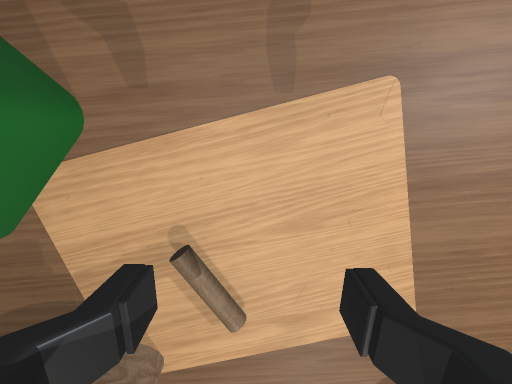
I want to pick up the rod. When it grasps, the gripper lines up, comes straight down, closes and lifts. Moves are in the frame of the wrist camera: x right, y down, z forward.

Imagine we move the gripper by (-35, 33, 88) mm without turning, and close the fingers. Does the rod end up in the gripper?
Yes
